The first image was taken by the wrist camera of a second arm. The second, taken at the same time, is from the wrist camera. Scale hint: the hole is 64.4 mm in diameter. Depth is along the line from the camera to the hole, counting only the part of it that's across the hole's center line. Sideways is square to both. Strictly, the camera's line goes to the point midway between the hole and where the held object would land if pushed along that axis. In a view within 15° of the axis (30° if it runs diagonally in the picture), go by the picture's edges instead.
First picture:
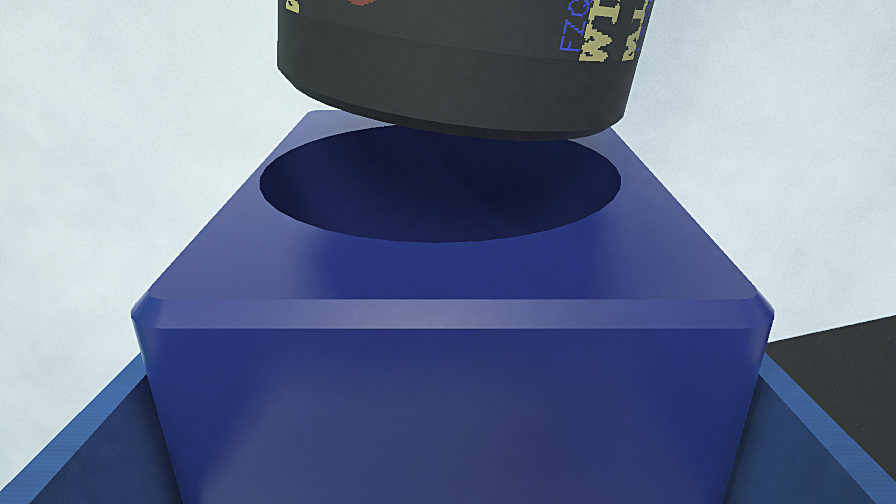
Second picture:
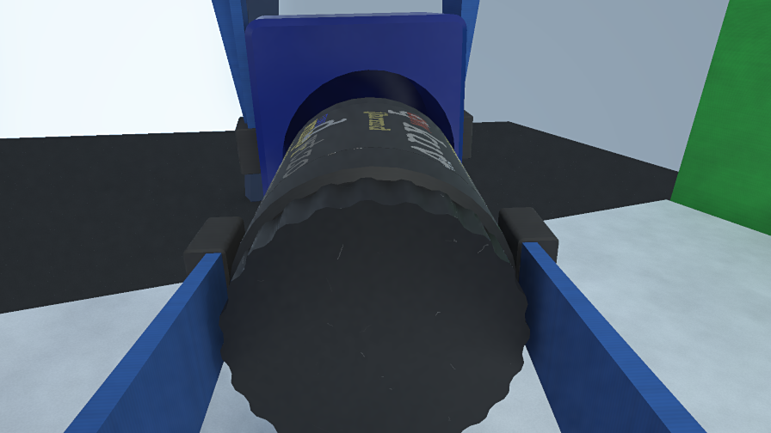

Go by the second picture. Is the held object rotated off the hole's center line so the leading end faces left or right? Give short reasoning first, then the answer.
Leading end at (371, 184)
50 mm back along its center line: (373, 247)
If it were straight, that would be at (399, 245)
The difference has a component of 24.1 px left
At about 3.79 px/mm, that's 24.1 / 3.79 = 6.4 mm
Its tail end leans asin(6.4 / 50) = 7° that way, so its leading end points right
=> right
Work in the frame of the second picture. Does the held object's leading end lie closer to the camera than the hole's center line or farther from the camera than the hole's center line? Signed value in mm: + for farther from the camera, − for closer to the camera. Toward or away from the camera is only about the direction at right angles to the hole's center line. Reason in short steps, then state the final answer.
The second picture: leading end at (371, 184), hole at (370, 159)
The first picture: leading end at (451, 92), hole at (441, 167)
Let g be the gap along the axis, d the offset away from the second picture's camera, and s the offset to the right in the second picture
s ≈ -4.0 mm
In the second picture it looks 7.8 mm out along the axis: 0.31 g + 0.95 d + 0.03 s = 7.8
In the first picture it looks 13.6 mm out along the axis: 0.95 g + 0.29 d - 0.12 s = 13.6
Solving: g = 12.5 mm, d = 4.3 mm
=> +4.3
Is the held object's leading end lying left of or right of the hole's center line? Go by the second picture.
left
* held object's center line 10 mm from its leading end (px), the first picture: (459, 35)
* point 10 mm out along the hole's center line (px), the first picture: (440, 112)
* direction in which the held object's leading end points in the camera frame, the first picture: [-0.14, 0.89, 0.44]
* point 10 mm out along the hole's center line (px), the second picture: (375, 167)
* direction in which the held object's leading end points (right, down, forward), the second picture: [-0.04, -0.39, 0.92]
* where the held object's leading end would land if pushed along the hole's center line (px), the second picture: (366, 173)
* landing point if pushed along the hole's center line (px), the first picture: (451, 158)
